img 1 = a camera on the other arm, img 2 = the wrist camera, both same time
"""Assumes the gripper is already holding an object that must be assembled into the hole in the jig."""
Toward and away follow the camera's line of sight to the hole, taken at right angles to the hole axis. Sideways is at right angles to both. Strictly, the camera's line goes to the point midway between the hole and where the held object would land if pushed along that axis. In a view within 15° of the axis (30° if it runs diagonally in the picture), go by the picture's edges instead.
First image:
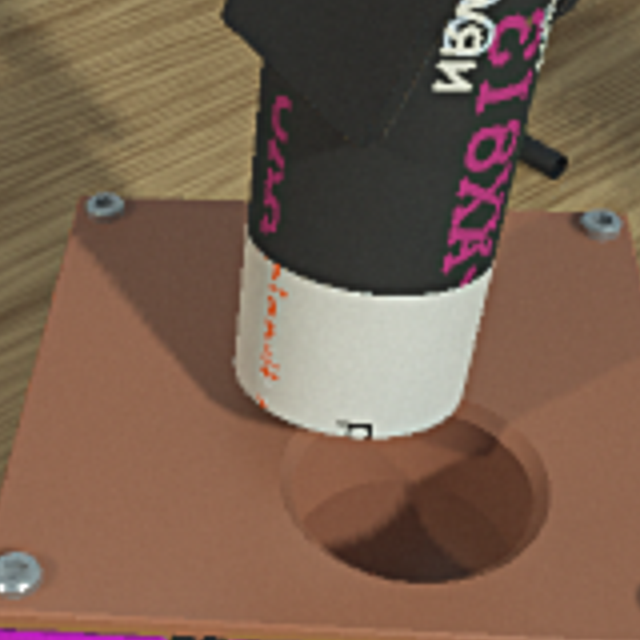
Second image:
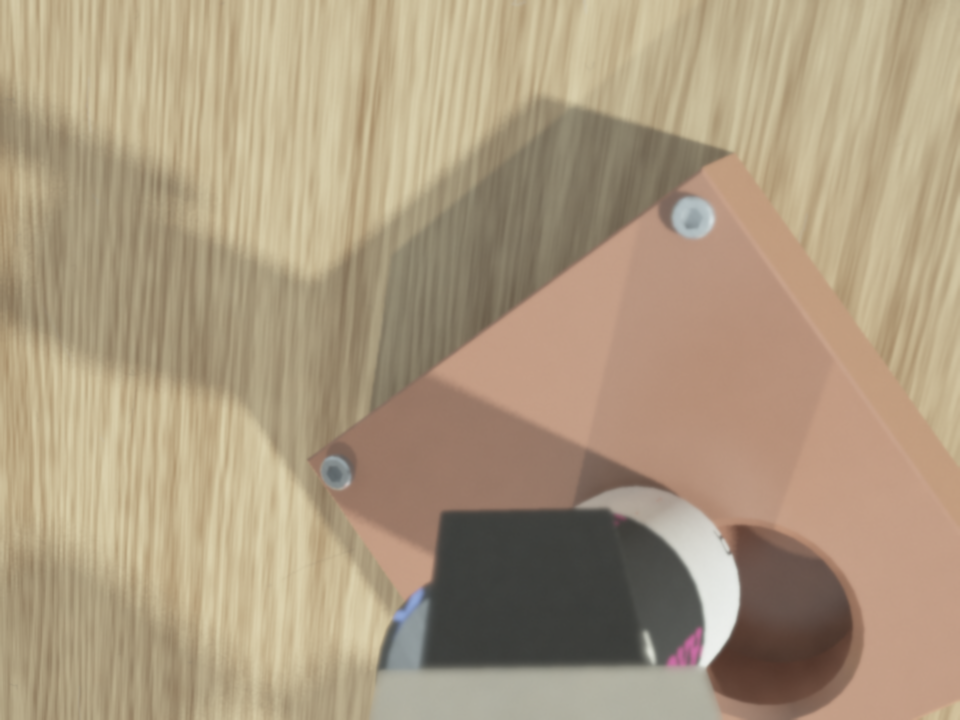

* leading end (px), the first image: [348, 374]
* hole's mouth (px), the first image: [413, 479]
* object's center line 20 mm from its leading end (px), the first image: [369, 245]
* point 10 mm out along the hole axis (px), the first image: [422, 427]
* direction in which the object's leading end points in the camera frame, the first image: [-0.08, 0.75, 0.66]
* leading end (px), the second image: [642, 582]
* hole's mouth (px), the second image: [748, 621]
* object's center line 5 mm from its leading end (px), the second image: [633, 589]
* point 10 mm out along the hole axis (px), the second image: [736, 649]
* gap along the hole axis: 5.1 mm
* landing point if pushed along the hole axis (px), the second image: [650, 570]
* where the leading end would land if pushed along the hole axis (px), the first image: [345, 400]

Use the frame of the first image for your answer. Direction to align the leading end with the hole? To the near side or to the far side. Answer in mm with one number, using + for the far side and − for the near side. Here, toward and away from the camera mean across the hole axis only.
-14.8

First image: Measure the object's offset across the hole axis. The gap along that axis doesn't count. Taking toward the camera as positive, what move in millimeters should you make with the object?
14.8 mm

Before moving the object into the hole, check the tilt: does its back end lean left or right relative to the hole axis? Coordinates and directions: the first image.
right

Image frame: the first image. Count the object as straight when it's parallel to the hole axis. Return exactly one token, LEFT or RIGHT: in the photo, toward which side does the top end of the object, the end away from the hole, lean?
RIGHT

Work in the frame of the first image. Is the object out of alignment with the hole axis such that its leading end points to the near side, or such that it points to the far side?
near side

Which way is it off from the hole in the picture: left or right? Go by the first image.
Left

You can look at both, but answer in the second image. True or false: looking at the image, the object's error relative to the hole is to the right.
False
